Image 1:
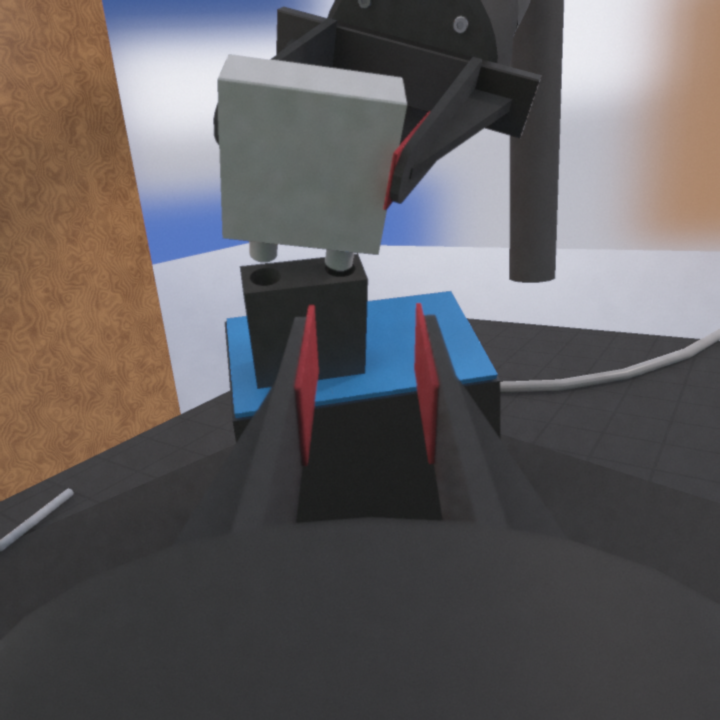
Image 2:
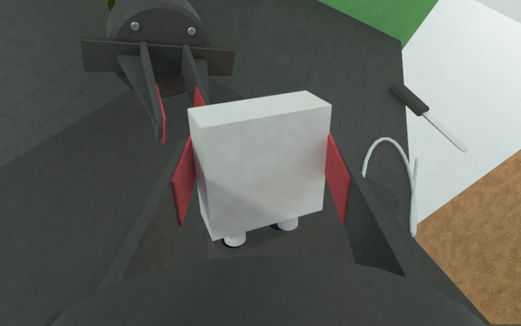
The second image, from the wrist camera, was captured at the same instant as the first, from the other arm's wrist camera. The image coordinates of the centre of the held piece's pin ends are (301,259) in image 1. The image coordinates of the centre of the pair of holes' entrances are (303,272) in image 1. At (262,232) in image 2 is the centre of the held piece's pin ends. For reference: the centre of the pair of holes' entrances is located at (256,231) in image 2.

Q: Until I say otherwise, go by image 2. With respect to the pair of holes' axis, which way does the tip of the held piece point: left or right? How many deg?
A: right, 7 degrees
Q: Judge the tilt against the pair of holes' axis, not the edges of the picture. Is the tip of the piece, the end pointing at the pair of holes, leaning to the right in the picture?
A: Yes
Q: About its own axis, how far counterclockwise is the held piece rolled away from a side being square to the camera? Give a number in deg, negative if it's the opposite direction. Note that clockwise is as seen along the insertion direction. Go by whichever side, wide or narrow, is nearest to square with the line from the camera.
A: 22
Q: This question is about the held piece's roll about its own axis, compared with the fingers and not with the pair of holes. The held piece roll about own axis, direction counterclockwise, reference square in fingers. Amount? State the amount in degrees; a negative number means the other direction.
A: 22
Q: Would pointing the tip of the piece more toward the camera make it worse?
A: No
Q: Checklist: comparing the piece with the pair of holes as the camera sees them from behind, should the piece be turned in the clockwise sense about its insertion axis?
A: No
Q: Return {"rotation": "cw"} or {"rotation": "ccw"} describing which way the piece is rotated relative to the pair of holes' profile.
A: {"rotation": "cw"}
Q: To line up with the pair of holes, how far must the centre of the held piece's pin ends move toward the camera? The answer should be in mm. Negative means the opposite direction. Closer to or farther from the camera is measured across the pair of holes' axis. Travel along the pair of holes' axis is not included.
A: -2.8
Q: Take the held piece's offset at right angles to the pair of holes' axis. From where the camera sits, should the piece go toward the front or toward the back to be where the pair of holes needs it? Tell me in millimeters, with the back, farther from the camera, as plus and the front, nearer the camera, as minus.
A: +2.8 mm
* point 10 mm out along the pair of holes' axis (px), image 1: (301,243)
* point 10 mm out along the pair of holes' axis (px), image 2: (258,211)
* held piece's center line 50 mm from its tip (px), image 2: (259,115)
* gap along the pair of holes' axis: 2.3 mm
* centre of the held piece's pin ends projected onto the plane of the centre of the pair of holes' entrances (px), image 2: (261,236)
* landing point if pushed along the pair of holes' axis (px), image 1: (301,265)
